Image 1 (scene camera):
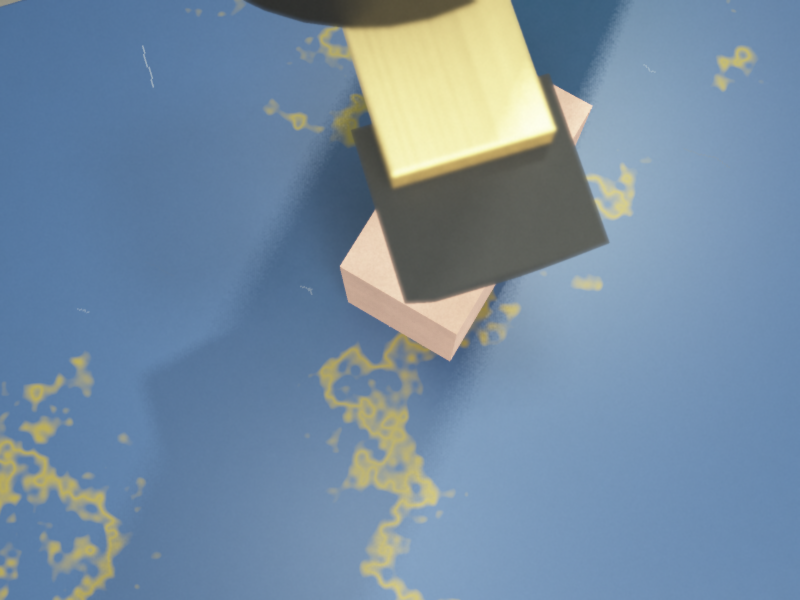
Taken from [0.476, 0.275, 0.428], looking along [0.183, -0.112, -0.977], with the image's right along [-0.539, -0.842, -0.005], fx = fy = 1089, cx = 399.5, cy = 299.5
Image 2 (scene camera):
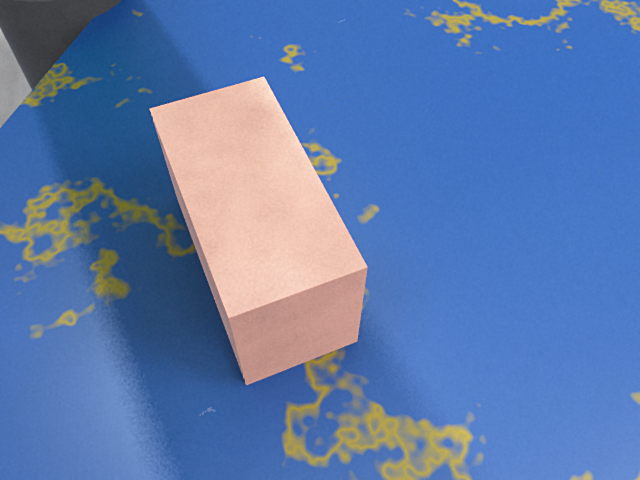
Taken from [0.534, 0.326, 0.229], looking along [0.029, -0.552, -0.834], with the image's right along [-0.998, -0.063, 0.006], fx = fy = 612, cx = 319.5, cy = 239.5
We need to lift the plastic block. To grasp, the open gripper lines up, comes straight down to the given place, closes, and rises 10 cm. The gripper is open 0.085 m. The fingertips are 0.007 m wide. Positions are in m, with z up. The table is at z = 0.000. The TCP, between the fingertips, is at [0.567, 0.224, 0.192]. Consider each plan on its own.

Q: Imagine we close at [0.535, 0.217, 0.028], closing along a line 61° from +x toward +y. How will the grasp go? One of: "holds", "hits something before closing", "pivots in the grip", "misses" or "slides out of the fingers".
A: slides out of the fingers

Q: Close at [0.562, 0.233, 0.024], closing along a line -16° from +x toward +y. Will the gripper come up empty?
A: Yes

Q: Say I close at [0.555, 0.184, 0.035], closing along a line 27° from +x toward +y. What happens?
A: It's held firmly, and lifts cleanly.

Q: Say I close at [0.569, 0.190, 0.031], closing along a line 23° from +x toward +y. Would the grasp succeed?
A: Yes

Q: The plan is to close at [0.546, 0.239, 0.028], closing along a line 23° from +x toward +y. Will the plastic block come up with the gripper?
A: No

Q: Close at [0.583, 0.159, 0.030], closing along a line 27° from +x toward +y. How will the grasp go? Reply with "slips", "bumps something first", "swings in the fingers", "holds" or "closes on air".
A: holds

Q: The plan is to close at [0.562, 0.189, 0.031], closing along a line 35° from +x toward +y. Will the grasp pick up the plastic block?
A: Yes

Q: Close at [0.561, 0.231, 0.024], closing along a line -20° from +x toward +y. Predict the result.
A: It slips out as the fingers close.

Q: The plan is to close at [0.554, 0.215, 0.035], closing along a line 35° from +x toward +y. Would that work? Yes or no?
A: Yes

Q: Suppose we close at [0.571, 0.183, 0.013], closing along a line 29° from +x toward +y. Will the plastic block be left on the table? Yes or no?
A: No
